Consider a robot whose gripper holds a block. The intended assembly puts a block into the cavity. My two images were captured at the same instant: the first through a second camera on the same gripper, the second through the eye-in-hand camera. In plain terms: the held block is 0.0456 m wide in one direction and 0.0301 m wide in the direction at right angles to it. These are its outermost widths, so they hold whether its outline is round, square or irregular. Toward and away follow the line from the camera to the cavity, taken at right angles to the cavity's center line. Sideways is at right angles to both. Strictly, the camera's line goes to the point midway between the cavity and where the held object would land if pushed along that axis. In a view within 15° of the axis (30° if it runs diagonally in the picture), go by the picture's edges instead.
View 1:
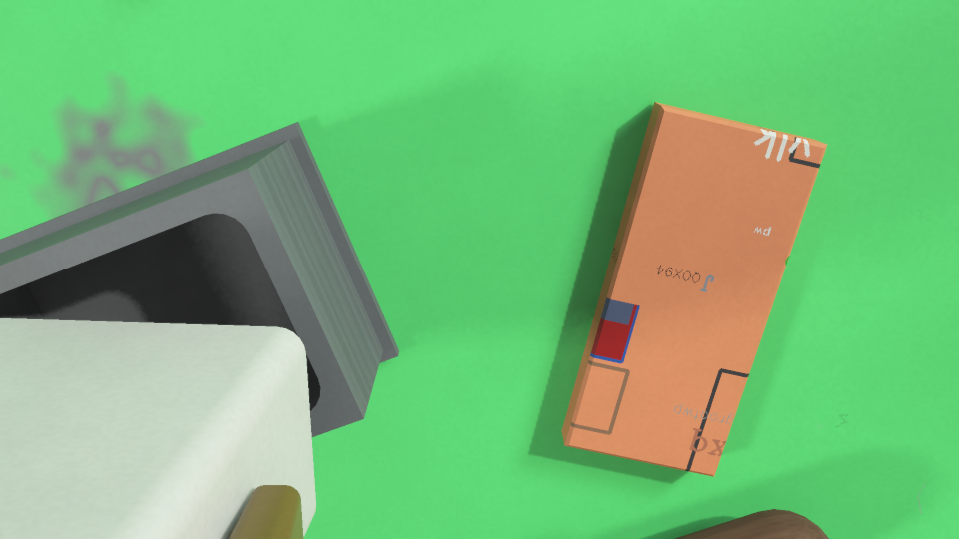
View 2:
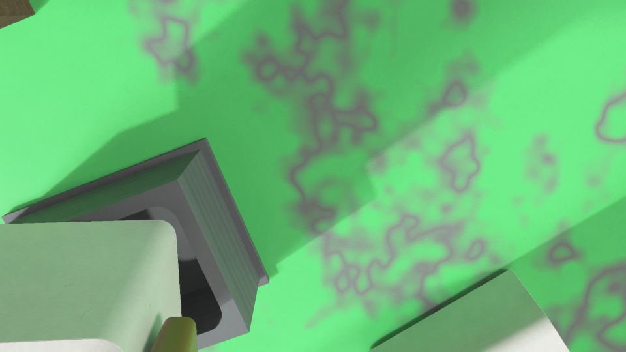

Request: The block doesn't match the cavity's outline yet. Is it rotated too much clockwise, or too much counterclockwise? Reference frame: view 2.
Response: It's rotated too much clockwise.

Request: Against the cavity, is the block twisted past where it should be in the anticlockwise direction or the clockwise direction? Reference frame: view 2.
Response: clockwise

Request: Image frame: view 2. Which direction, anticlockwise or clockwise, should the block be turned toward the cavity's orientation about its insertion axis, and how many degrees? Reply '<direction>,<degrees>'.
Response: anticlockwise,21

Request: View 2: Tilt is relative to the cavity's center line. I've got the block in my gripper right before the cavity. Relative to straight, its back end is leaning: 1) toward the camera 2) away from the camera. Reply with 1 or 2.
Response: 1

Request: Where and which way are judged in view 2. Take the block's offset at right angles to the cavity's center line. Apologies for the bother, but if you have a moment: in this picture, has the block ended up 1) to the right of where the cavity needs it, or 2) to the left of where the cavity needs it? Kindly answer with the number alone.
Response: 2

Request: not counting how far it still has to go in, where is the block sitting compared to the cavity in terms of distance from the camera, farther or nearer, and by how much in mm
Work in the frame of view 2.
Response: nearer, 2.1 mm

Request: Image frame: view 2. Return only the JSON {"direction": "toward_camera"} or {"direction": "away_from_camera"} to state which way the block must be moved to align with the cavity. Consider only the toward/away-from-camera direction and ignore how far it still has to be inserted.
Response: {"direction": "away_from_camera"}

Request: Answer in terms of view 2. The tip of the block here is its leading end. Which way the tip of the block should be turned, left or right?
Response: It should be turned to the right.

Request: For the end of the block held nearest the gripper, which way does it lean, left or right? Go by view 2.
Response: right
